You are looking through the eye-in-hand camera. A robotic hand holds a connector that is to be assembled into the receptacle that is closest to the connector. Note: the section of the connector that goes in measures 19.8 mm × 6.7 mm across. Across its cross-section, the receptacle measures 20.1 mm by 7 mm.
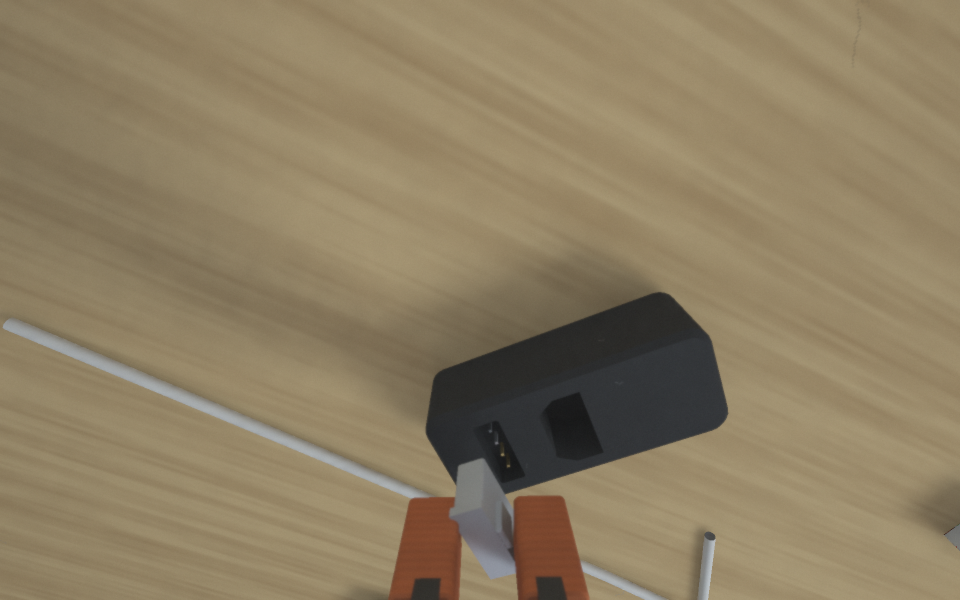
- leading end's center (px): (487, 489)
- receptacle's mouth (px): (499, 453)
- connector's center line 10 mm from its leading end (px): (486, 526)
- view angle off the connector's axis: 48°
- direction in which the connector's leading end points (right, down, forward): [0.03, -0.43, 0.90]
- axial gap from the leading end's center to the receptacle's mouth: 9.3 mm
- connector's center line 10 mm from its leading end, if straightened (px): (488, 525)
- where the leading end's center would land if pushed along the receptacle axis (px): (486, 461)
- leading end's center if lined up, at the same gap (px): (501, 481)
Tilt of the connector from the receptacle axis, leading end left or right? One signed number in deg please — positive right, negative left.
2
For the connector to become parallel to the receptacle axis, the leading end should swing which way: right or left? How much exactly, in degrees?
2° left
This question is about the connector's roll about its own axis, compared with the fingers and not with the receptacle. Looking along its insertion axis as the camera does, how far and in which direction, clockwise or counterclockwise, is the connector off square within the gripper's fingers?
It's 23° counterclockwise off square in the fingers.
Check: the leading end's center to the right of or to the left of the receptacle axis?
left
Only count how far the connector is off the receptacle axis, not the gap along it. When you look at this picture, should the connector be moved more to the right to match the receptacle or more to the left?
right
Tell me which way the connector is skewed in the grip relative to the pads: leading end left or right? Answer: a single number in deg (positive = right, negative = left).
2
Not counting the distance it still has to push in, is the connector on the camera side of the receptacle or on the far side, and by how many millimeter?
On the far side, 2.5 mm.
